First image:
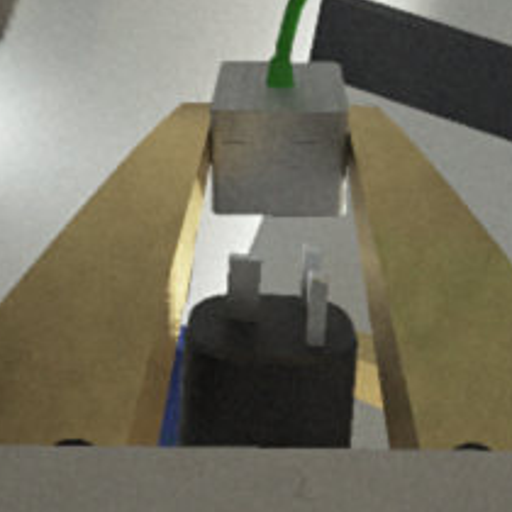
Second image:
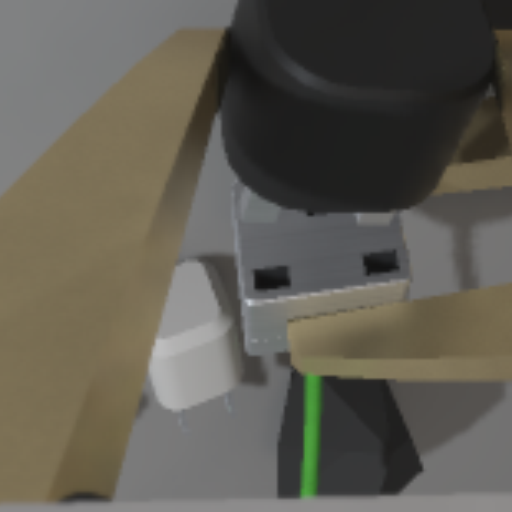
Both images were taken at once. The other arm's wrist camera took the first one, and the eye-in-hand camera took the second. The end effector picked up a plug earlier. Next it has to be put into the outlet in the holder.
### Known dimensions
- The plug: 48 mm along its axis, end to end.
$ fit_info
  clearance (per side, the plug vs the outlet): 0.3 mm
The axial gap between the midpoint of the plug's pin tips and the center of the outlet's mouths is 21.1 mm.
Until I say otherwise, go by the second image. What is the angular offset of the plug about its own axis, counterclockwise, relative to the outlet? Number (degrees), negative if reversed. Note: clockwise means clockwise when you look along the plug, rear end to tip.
-1

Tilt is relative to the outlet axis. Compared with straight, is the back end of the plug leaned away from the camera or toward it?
Away from the camera

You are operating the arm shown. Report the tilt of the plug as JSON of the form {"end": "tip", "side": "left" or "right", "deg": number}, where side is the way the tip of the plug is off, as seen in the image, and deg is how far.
{"end": "tip", "side": "left", "deg": 12}

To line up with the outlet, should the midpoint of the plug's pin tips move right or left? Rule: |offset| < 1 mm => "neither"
Right

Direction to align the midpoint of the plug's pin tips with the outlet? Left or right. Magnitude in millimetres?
Right, 3 mm
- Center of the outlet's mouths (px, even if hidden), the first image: [278, 182]
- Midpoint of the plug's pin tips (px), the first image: [276, 257]
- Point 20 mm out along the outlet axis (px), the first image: [276, 259]
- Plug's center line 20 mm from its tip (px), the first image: [270, 337]
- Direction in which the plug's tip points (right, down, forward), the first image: [0.07, -1.00, -0.06]
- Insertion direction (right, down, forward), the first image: [0.02, -0.96, -0.28]
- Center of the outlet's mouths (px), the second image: [320, 228]
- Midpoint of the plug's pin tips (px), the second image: [308, 173]
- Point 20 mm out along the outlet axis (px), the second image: [323, 175]
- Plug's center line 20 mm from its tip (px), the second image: [334, 106]
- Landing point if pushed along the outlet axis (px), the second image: [305, 229]
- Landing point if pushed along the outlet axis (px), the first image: [277, 177]
